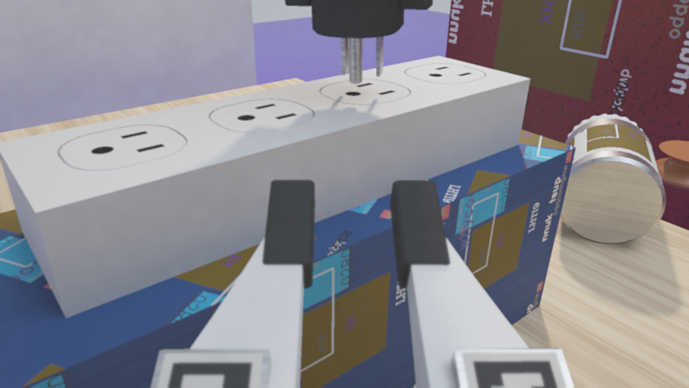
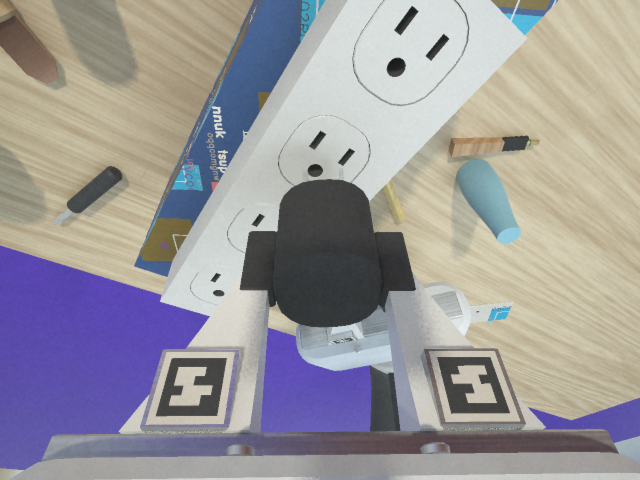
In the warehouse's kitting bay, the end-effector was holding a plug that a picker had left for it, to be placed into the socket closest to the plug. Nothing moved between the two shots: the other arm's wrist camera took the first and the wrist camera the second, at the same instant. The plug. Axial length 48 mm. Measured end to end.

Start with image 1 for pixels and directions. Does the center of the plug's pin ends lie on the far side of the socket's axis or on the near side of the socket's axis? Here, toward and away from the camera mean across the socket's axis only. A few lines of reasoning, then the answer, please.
Image 1: tip at (359, 77), socket at (365, 91)
Image 2: tip at (323, 187), socket at (324, 159)
Let g be the gap along the axis, d the offset away from image 1's camera, and s the offset to the right in image 1
s ≈ -2.2 mm
In image 1 it looks 4.6 mm out along the axis: 0.96 g + 0.28 d = 4.6
In image 2 it looks 10.0 mm out along the axis: 0.55 g - 0.82 d - 0.14 s = 10.0
Solving: g = 6.9 mm, d = -7.2 mm
Final answer: Near side
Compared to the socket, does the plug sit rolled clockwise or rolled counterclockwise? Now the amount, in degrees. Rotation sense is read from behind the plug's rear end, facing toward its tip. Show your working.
Across its tip, its midline runs from (340, 77) to (379, 78)
Matched to the socket, that would run from (346, 74) to (372, 81)
So it's rolled about 37° counterclockwise
Final answer: Counterclockwise, 37°
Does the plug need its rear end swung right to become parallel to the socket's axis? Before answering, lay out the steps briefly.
Tip at (359, 77)
20 mm back along its center line: (359, 19)
If it were straight, that would be at (361, 19)
The difference has a component of 1.9 px left
At about 2.94 px/mm, that's 1.9 / 2.94 = 0.6 mm
Its rear end leans asin(0.6 / 20) = 2° that way, so its tip points right
Final answer: Yes
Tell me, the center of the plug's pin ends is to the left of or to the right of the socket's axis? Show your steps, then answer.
Tip at (359, 77), socket at (365, 91)
Gap along the axis ≈ 6.9 mm
Pushed straight in, it lands at (358, 96)
Its miss has a component of 6.1 px left
Scale that way ≈ 2.7 px/mm
Offset = 6.1 / 2.7 = 2.3 mm
Final answer: Left
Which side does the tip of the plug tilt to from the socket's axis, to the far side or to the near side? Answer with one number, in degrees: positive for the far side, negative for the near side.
0
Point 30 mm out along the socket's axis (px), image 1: (367, 7)
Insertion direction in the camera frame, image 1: [-0.01, 0.89, 0.46]
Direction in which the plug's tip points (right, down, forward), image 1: [0.02, 0.89, 0.46]
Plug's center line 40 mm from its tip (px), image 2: (327, 272)
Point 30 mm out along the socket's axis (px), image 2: (329, 213)
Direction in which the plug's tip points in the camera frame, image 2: [-0.02, -0.72, 0.69]
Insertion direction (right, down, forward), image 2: [-0.05, -0.71, 0.70]
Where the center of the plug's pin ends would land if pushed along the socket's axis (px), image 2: (322, 176)
